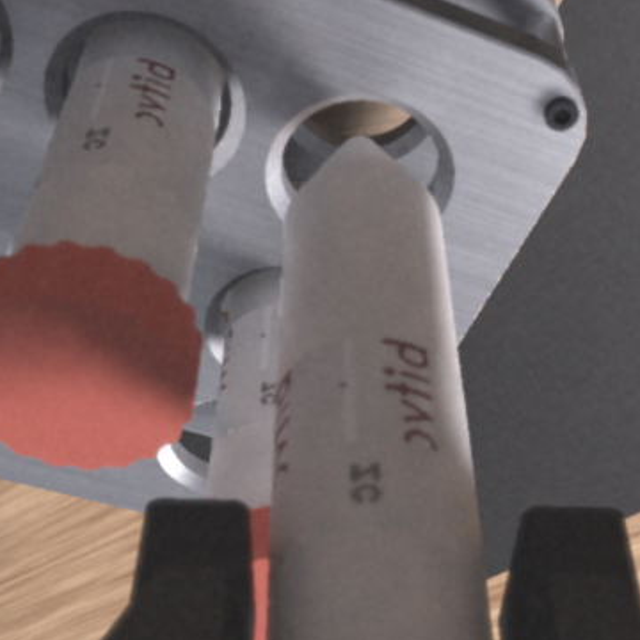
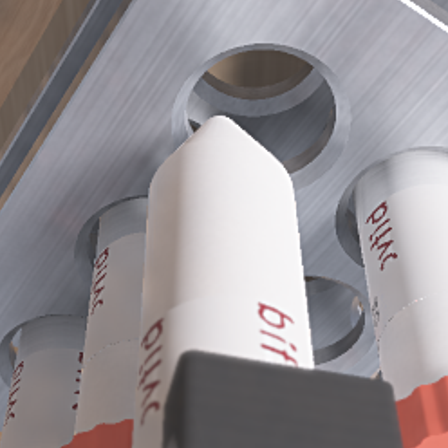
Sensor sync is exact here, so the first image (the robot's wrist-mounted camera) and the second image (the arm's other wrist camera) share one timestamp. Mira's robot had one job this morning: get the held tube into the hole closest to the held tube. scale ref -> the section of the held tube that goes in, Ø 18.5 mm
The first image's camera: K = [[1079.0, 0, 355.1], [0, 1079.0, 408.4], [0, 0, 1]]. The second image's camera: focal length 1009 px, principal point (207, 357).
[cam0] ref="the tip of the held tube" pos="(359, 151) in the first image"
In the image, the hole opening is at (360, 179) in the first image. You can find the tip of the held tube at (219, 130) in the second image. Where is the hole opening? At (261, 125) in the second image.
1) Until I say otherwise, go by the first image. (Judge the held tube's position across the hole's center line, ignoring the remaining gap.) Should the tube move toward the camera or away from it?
away
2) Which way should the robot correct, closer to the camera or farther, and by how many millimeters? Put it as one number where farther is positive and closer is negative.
+6.0 mm
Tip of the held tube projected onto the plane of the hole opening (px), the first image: (359, 140)
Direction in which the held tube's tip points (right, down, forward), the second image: [-0.01, -0.70, 0.71]
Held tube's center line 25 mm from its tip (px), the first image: (364, 275)
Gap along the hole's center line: 2.7 mm
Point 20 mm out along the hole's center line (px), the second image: (266, 213)
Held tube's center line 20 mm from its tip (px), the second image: (221, 217)
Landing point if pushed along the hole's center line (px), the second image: (219, 119)
